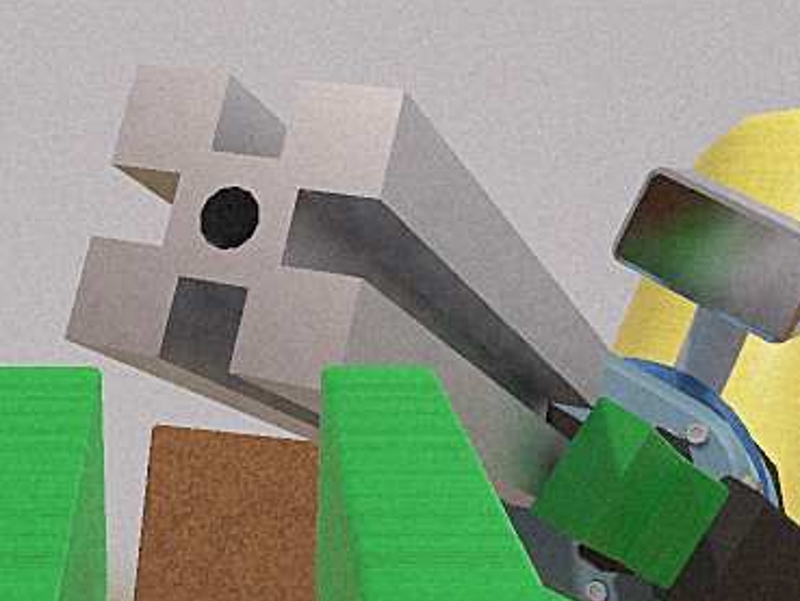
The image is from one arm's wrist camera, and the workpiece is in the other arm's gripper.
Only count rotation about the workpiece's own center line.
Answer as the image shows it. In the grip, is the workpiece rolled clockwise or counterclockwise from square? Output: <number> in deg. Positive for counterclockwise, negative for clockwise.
20.7
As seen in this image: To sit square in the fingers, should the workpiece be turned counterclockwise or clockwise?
clockwise
